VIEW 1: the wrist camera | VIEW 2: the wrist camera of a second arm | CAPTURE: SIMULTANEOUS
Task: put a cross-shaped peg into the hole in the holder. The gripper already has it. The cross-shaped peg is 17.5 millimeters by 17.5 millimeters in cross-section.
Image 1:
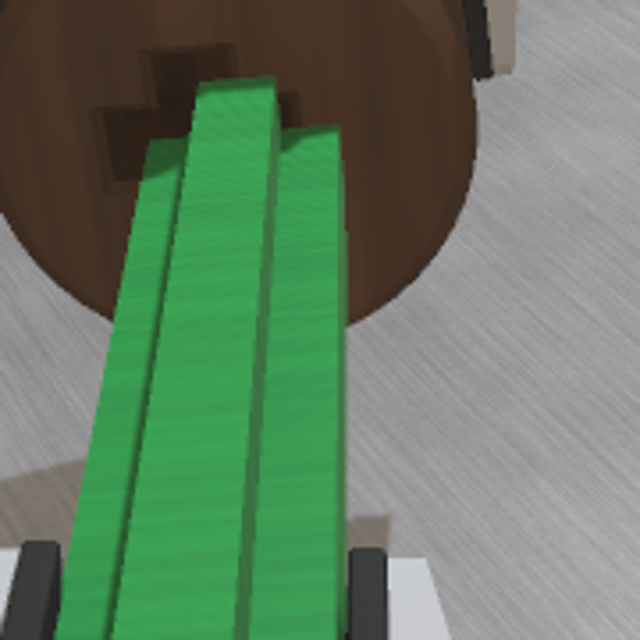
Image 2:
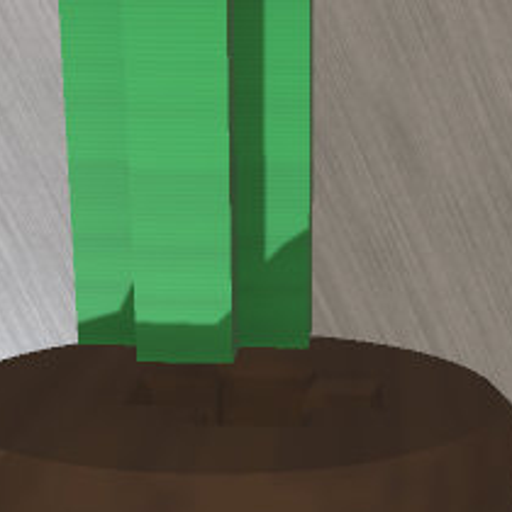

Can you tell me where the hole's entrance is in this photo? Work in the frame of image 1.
(200, 143)
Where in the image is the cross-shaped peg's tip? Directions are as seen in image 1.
(248, 166)
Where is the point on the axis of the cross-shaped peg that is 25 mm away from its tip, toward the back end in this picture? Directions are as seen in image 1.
(236, 292)
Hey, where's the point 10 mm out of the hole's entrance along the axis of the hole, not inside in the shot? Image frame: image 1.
(193, 189)
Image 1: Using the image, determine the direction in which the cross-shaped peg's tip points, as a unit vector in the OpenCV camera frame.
[-0.03, -0.51, 0.86]
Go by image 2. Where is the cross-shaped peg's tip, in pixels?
(198, 336)
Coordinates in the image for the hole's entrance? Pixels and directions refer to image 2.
(257, 392)
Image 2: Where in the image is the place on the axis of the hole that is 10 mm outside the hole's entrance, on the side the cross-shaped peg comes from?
(256, 264)
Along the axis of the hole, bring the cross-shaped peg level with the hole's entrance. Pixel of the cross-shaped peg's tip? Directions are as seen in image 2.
(199, 388)
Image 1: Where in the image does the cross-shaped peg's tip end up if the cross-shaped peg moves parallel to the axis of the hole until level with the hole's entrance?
(250, 148)
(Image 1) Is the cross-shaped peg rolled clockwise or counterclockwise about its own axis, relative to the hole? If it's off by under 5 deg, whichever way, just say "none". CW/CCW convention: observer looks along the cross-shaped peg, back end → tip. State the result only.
none
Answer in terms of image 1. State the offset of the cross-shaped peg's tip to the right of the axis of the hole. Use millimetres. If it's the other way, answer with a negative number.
5
